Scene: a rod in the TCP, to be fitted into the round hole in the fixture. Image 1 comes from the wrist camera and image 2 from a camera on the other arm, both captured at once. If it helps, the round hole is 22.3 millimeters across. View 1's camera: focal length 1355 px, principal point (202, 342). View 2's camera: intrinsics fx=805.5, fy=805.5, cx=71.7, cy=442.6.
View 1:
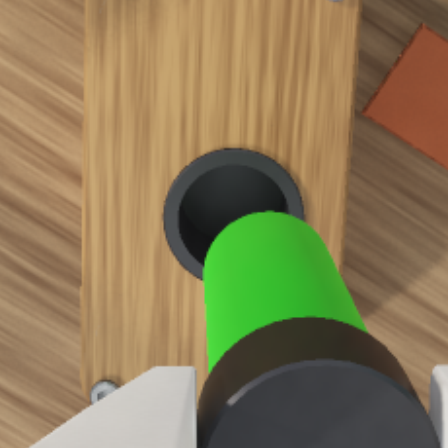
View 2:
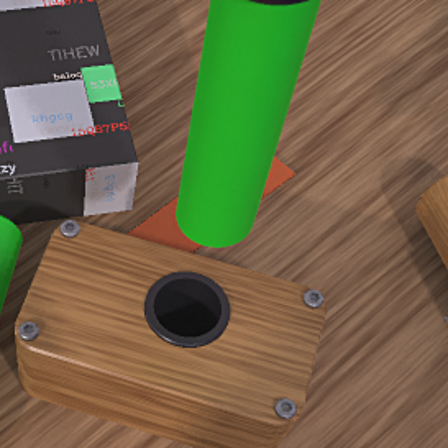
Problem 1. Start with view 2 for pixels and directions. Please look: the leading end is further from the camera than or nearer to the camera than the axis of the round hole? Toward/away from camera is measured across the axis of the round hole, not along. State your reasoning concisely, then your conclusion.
View 2: leading end at (213, 220), round hole at (187, 307)
View 1: leading end at (267, 272), round hole at (233, 220)
Let g be the gap along the axis, d the offset away from view 2's camera, and s the offset to the right in view 2
s ≈ 0.2 mm
In view 2 it looks 25.3 mm out along the axis: 0.54 g + 0.84 d = 25.3
In view 1 it looks 5.0 mm across the axis (right is positive): 0.99 d - 0.1 s = 5.0
Solving: g = 39.0 mm, d = 5.1 mm
Answer: further

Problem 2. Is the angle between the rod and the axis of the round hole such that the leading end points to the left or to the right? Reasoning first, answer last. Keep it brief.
Leading end at (213, 220)
50 mm back along its center line: (247, 76)
If it were straight, that would be at (254, 80)
The difference has a component of 8.6 px to the left
At about 4.45 px/mm, that's 8.6 / 4.45 = 1.9 mm
Its back end leans asin(1.9 / 50) = 2° that way, so its leading end points to the right
Answer: right
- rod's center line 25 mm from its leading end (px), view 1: (276, 309)
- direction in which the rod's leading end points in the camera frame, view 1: [-0.01, -0.27, 0.96]
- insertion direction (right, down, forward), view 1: [0.00, -0.31, 0.95]
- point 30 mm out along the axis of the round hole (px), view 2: (203, 252)
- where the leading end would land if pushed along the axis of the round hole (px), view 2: (191, 294)
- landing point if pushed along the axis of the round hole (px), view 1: (259, 221)
